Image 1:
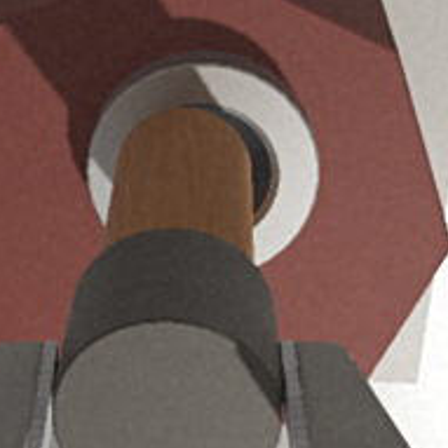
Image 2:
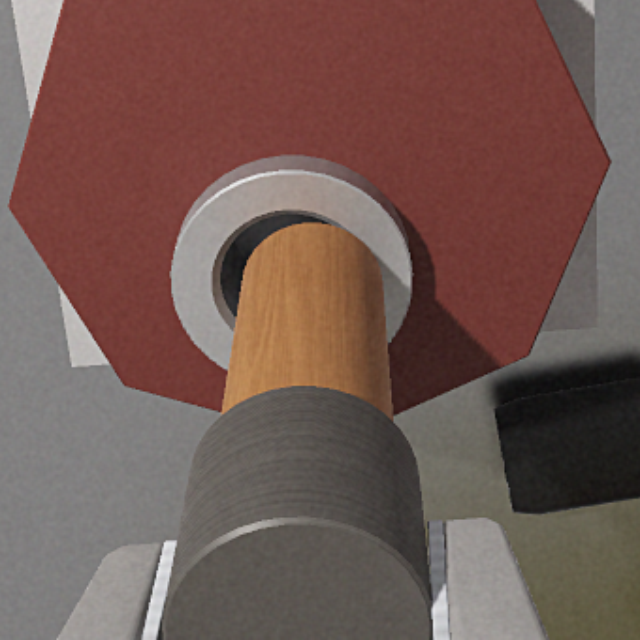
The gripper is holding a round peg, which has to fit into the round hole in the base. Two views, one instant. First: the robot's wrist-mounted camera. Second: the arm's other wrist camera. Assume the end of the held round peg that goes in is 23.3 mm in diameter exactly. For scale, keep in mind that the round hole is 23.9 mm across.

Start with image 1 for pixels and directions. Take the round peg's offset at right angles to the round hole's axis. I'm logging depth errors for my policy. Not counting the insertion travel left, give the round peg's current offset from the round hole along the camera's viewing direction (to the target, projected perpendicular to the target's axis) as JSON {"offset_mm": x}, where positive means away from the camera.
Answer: {"offset_mm": -1}

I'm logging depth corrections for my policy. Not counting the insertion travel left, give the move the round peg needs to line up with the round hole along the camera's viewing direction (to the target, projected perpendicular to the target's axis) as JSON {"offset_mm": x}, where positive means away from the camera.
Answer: {"offset_mm": 1}

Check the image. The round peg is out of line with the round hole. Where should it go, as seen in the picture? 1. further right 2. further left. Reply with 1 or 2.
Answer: 1
